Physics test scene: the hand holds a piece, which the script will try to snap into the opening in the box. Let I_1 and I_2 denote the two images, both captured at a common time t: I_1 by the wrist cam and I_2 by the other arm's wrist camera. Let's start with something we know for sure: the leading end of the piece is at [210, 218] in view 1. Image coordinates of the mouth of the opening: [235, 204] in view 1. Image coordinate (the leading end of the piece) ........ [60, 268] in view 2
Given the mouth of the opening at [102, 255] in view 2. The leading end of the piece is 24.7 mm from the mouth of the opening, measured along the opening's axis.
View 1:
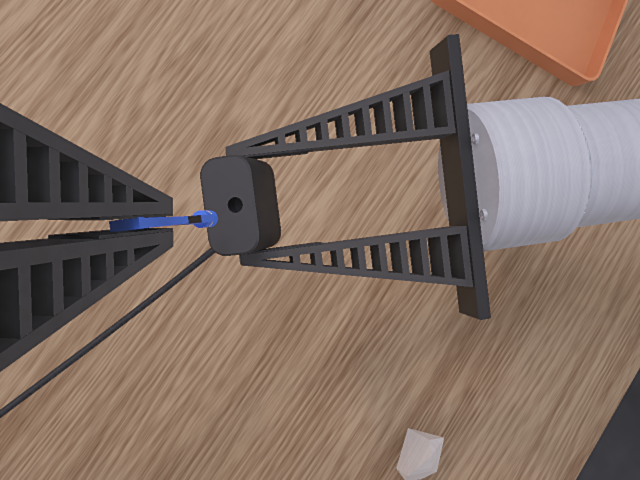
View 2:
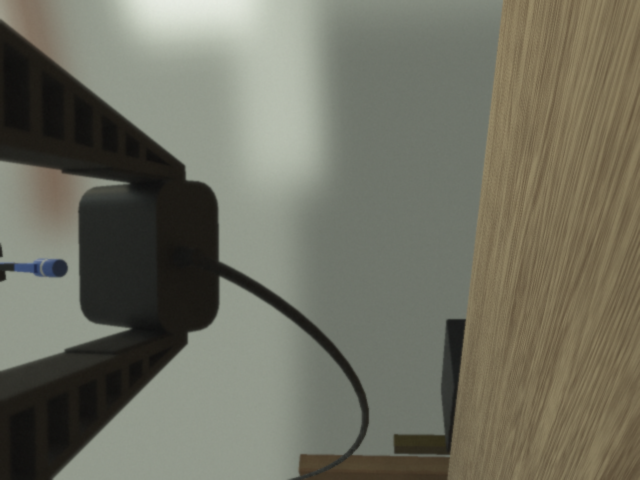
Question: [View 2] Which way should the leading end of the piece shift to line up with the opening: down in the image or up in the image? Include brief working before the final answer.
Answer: Leading end at [60, 268], opening at [102, 255]
Gap along the axis ≈ 24.7 mm
Pushed straight in, it lands at [106, 270]
Its miss has a component of 15.3 px down in the image
Scale that way ≈ 3.34 px/mm
Offset = 15.3 / 3.34 = 4.6 mm
Answer: Up
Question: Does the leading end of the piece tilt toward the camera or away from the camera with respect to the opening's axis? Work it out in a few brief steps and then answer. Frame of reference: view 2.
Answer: Leading end at [60, 268]
30 mm back along its center line: [6, 266]
If it were straight, that would be at [11, 266]
The difference has a component of 5.6 px toward the camera
At about 2.85 px/mm, that's 5.6 / 2.85 = 2.0 mm
Its rear end leans asin(2.0 / 30) = 4° that way, so its leading end points away from the camera
Answer: Away
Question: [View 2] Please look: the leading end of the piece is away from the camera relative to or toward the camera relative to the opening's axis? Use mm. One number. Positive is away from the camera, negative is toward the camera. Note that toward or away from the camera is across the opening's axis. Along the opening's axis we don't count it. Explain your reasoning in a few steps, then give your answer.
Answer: View 2: leading end at [60, 268], opening at [102, 255]
View 1: leading end at [210, 218], opening at [235, 204]
Let g be the gap along the axis, d the offset away from view 2's camera, and s the offset downward in view 2
s ≈ 4.6 mm
In view 2 it looks 12.8 mm out along the axis: 0.57 g - 0.82 d + 0.02 s = 12.8
In view 1 it looks 9.3 mm out along the axis: 0.34 g + 0.92 d - 0.17 s = 9.3
Solving: g = 24.8 mm, d = 1.8 mm
Answer: 1.8
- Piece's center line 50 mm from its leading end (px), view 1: [152, 222]
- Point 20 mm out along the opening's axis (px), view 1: [216, 205]
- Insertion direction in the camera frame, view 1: [0.20, -0.06, 0.98]
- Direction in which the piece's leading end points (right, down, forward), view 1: [0.14, -0.06, 0.99]
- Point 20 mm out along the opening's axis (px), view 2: [64, 254]
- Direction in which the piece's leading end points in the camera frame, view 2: [0.86, 0.00, -0.51]
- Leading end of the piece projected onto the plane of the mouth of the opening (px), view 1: [233, 216]
